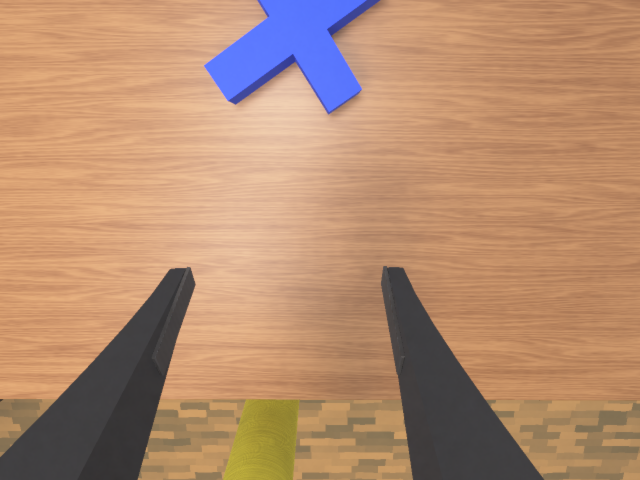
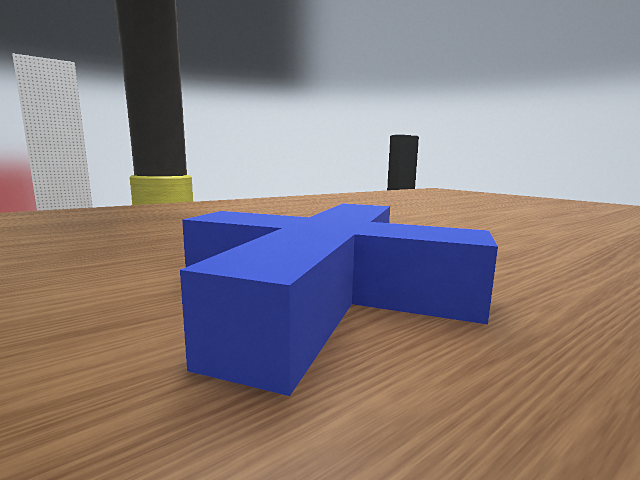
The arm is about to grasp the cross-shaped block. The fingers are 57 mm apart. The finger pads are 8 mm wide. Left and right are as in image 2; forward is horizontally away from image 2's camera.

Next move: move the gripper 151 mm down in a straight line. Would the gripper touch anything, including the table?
No.
